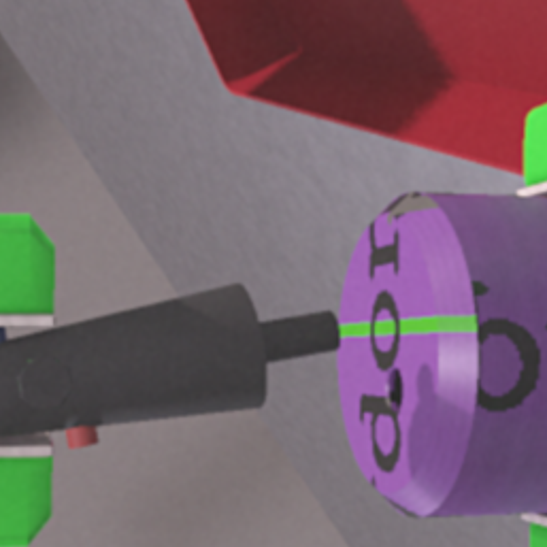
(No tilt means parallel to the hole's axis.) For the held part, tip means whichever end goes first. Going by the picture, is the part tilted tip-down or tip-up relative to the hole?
tip-up
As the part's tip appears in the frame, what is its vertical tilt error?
Tip tilted up
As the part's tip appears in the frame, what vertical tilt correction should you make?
Tip tilted down
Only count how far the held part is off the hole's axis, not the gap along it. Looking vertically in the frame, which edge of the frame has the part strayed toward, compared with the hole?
The top edge
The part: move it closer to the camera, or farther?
Farther
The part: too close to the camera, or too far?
Too close
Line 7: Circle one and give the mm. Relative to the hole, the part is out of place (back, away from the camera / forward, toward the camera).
Forward, toward the camera, 5.6 mm
